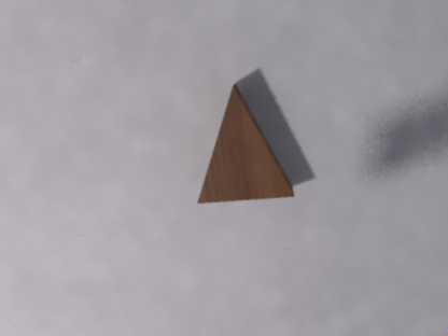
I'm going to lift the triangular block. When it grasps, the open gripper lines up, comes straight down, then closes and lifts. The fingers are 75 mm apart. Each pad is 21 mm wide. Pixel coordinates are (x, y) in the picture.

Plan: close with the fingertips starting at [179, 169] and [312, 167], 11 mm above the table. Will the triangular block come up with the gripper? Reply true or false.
true
